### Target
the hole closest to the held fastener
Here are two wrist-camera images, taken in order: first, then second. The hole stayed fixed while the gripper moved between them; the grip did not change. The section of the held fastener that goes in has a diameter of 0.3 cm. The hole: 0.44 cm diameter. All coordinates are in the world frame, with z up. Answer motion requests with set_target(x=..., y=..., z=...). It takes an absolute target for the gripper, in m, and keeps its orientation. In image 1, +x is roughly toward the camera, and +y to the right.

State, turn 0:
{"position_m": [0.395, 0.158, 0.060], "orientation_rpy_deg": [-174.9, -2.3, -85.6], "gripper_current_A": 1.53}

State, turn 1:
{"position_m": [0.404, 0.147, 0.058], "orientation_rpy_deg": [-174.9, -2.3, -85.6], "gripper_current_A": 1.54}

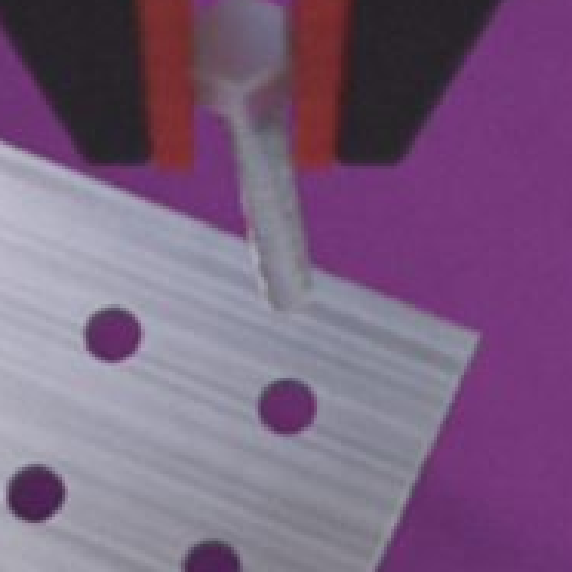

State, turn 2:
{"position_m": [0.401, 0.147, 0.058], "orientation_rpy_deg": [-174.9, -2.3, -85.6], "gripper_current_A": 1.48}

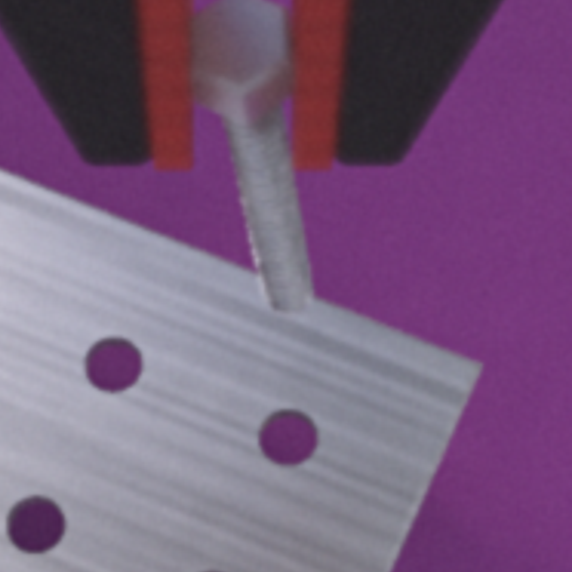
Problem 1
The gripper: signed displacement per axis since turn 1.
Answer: [-0.003, 0.000, 0.000]

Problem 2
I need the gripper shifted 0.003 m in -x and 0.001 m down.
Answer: set_target(x=0.398, y=0.147, z=0.057)
